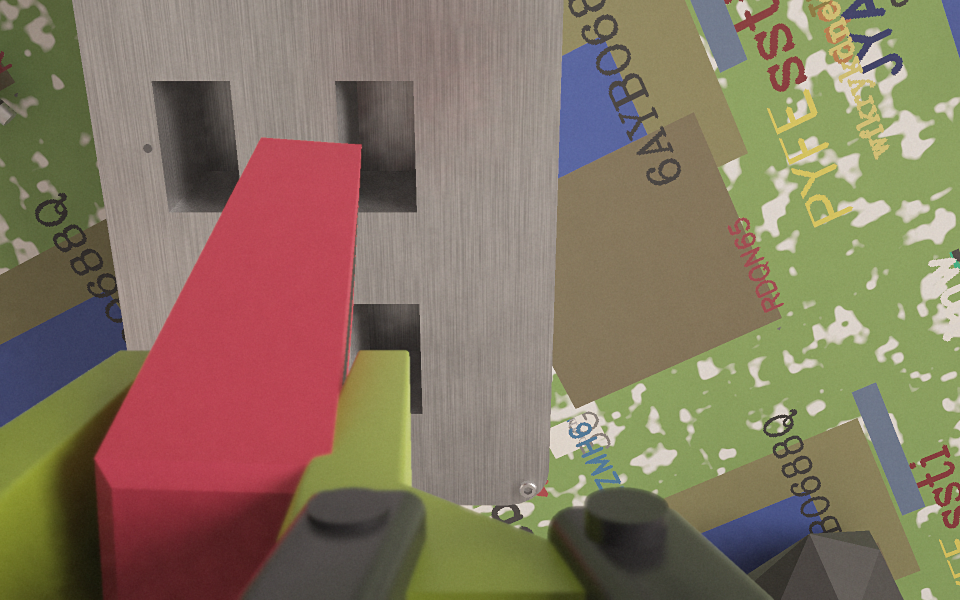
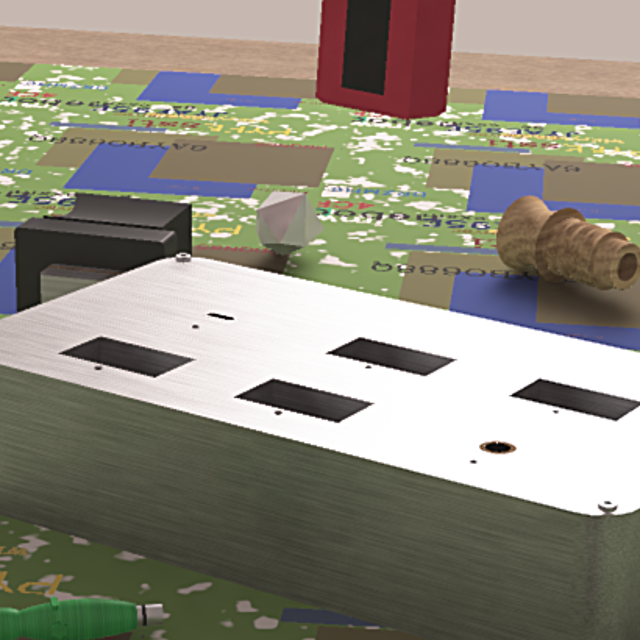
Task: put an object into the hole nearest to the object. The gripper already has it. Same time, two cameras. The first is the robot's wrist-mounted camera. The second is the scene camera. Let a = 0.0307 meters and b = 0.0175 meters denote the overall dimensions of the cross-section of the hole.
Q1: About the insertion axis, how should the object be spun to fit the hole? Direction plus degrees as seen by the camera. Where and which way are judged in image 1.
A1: CCW 6°
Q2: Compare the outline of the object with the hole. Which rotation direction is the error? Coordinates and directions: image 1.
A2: Clockwise
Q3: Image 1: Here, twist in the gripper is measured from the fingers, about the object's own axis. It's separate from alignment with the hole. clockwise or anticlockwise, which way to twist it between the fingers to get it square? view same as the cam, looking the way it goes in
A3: anticlockwise
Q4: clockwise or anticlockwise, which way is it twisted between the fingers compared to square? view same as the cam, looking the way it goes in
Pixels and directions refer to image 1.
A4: clockwise
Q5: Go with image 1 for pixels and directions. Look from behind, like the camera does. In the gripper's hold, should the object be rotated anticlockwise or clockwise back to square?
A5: It should be rotated anticlockwise by 6 degrees.
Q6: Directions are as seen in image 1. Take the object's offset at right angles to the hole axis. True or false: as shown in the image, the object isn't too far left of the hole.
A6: False
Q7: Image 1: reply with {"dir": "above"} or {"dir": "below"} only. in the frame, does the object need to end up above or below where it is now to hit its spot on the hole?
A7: {"dir": "below"}
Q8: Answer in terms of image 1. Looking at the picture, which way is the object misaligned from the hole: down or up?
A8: Up
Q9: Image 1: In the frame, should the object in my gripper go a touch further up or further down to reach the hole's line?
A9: down
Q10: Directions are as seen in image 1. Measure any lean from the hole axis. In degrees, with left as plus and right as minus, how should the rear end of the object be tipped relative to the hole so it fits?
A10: +5°
